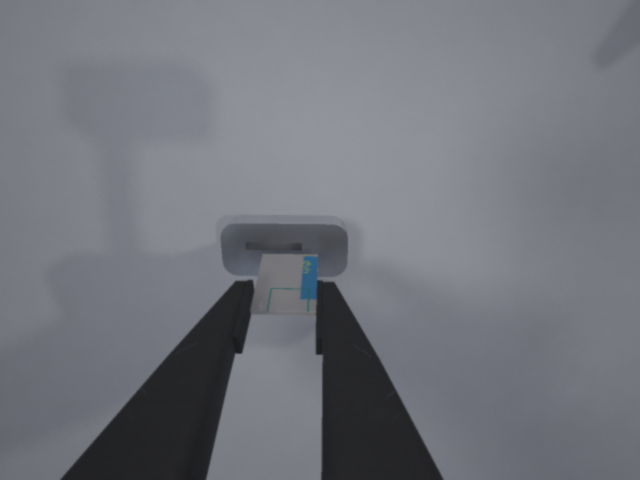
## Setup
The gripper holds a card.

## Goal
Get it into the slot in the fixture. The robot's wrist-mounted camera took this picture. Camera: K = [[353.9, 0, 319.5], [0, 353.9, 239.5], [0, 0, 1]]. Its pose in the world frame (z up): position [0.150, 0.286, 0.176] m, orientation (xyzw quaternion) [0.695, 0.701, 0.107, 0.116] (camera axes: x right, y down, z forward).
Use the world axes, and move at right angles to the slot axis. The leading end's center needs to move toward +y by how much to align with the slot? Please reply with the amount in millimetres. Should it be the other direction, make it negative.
-8.4

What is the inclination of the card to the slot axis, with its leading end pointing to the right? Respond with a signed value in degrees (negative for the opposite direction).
-6

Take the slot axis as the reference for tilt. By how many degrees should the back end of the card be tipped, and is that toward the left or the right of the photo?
6°, toward the left.

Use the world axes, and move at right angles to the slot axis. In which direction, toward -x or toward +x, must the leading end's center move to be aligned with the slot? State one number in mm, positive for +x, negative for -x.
-1.4

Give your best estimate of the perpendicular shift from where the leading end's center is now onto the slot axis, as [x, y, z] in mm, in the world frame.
[-1.4, -8.4, 0.0]

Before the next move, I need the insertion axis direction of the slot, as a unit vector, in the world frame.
[0.00, 0.00, -1.00]

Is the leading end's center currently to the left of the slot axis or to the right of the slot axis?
Right

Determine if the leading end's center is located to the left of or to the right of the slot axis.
Right

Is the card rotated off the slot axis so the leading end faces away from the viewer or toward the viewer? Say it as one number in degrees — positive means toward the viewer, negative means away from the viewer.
+19

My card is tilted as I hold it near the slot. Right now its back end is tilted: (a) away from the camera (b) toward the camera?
a

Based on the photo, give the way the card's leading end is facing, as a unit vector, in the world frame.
[-0.35, 0.00, -0.94]

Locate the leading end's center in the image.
(290, 255)

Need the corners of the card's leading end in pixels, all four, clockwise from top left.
(262, 253), (318, 254), (318, 257), (263, 257)

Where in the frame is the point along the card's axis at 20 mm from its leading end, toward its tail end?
(286, 289)

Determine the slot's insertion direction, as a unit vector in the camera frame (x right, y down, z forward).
[0.01, -0.31, 0.95]

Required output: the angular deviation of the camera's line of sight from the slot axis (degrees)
21 degrees

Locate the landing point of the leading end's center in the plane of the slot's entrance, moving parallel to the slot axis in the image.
(292, 249)
